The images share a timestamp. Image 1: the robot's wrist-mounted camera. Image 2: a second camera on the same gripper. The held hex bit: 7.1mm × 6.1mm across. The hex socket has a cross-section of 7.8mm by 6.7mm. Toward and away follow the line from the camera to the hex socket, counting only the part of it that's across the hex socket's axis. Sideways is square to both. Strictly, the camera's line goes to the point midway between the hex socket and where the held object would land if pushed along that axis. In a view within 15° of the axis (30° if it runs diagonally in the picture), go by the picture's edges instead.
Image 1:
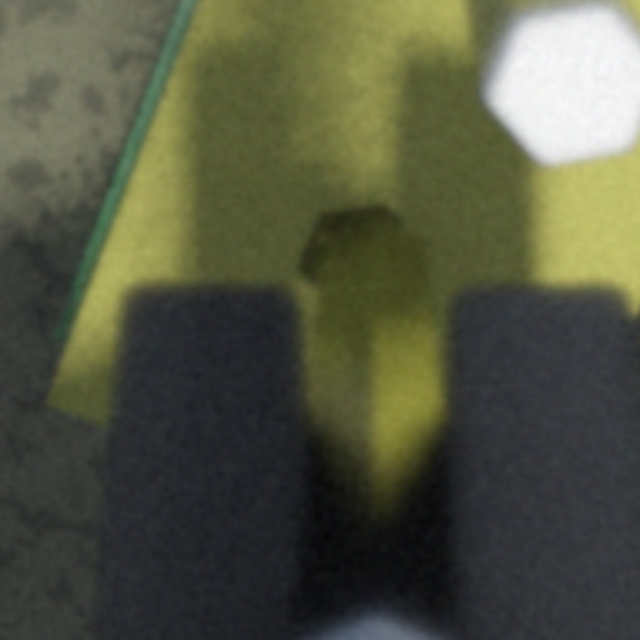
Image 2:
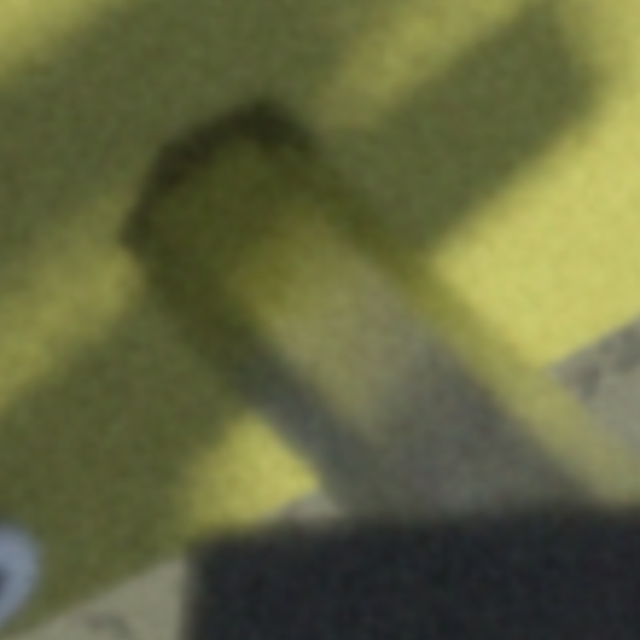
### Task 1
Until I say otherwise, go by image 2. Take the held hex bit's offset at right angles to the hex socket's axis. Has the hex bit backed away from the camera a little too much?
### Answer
Yes

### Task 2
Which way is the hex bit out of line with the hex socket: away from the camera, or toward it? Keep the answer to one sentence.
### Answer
It is out of line away from the camera.

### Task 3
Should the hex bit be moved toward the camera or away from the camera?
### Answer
toward the camera

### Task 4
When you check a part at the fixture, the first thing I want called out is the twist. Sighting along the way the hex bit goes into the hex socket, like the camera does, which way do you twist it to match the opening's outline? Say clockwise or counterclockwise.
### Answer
clockwise
